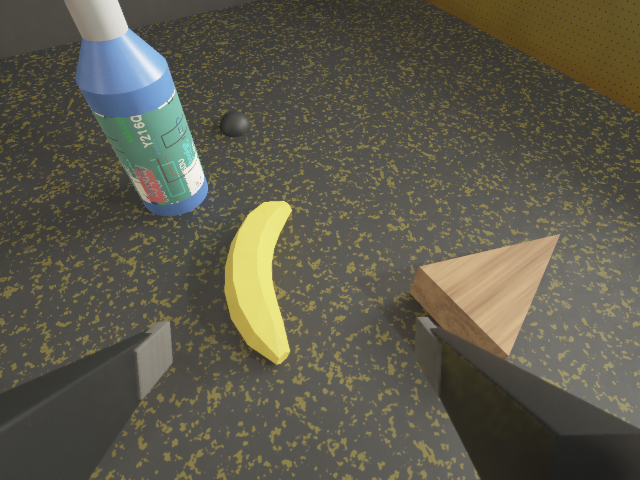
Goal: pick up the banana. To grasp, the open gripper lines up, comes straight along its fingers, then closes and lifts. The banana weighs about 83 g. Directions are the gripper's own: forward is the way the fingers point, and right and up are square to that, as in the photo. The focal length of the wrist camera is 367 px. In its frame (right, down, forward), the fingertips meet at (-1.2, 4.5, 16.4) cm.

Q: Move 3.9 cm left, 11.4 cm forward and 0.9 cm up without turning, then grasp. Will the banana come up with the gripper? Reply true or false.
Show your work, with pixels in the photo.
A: Open fingertips: (177, 268) and (322, 266)
Their height above the table: 1.8 cm
Way in: clear.
The fingers overlap it by 2.5 cm from their tips.
Width at the pads: 3.5 cm
Once gripped, the pads press on it about 10° from head-on.
Weight: about 83 g
Center of mass: (256, 266)
The pads can hold that.
Answer: true
